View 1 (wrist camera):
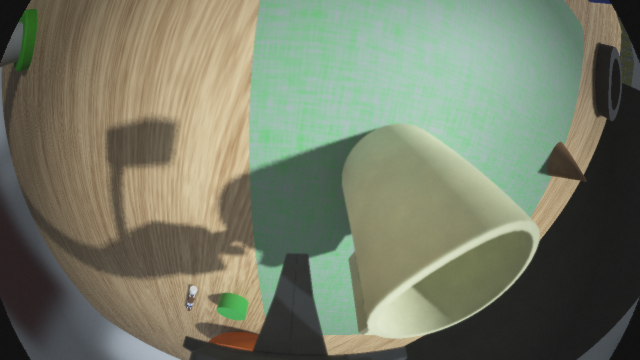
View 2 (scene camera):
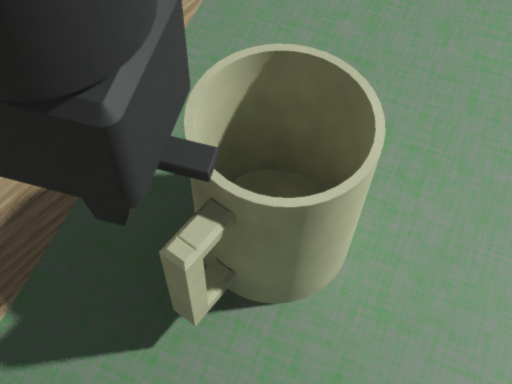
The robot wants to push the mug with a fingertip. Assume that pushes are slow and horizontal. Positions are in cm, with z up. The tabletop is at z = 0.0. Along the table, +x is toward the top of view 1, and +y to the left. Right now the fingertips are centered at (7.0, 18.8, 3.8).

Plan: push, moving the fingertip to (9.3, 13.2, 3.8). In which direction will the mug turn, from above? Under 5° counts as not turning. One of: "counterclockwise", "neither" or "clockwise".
neither
